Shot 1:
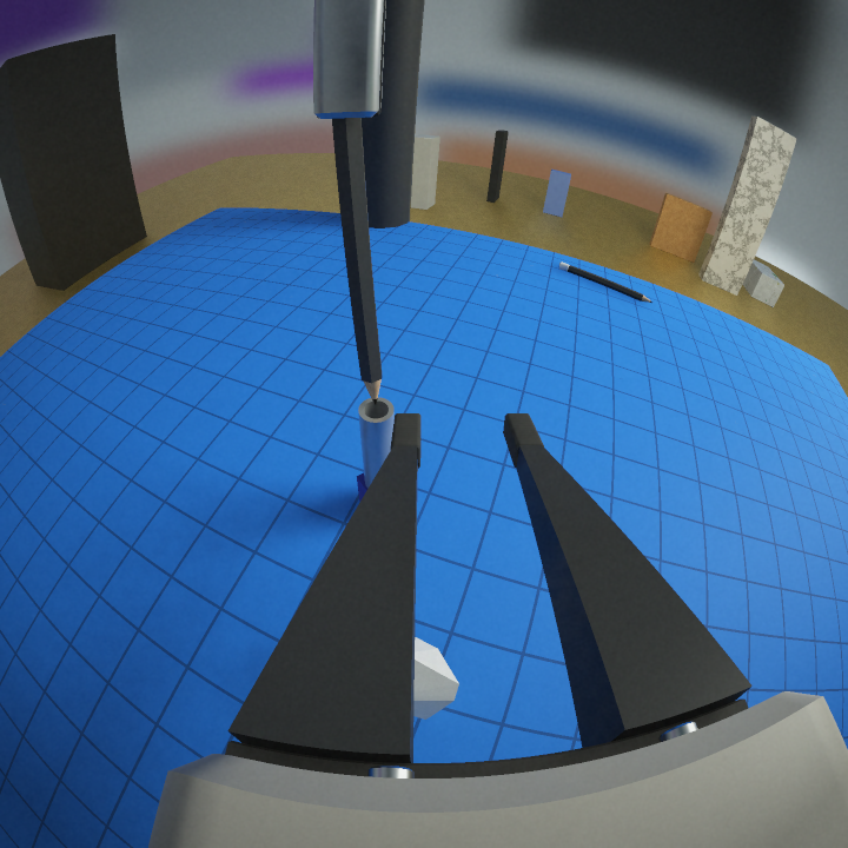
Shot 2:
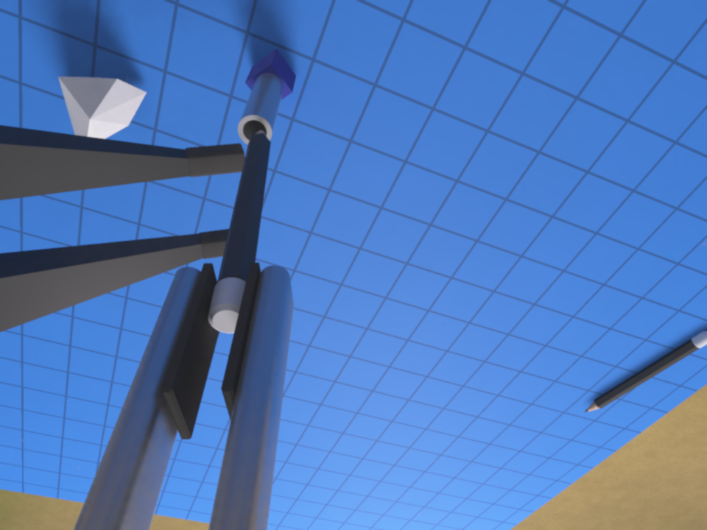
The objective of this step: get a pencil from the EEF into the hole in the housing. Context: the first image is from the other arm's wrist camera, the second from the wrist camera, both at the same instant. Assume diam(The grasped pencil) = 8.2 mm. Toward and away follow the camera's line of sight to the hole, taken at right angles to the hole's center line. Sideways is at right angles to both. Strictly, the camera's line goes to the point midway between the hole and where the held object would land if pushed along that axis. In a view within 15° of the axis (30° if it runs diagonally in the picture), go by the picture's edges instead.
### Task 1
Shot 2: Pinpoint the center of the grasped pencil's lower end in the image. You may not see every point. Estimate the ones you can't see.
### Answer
(261, 130)
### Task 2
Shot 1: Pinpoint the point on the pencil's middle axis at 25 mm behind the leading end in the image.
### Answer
(368, 344)
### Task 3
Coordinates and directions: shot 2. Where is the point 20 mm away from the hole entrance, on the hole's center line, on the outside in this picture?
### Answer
(246, 156)
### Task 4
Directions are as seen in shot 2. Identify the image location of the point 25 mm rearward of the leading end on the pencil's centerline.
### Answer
(256, 157)
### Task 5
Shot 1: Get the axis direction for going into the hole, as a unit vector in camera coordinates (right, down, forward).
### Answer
[-0.06, 0.68, 0.73]
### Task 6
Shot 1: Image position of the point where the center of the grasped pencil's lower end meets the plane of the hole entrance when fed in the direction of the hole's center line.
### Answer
(375, 404)
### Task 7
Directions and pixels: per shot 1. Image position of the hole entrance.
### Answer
(376, 409)
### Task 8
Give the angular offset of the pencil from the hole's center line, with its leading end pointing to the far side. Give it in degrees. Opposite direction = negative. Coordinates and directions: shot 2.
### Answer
6
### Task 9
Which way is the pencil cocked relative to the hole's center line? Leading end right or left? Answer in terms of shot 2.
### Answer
left
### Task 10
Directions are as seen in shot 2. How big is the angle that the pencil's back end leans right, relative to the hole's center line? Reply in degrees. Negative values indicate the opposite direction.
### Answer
2
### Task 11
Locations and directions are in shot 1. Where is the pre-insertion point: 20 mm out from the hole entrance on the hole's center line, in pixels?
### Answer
(374, 365)
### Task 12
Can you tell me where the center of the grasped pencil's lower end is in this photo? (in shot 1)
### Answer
(375, 403)
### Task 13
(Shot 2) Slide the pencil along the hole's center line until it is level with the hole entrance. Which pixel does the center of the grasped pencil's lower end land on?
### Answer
(261, 130)
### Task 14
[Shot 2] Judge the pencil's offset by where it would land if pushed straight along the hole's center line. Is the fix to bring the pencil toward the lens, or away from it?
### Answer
Away from the lens, 1.4 mm.
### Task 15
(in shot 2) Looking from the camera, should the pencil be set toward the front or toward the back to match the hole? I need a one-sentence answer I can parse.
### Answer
It should be set toward the back.
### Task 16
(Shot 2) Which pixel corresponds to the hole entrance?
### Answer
(254, 131)
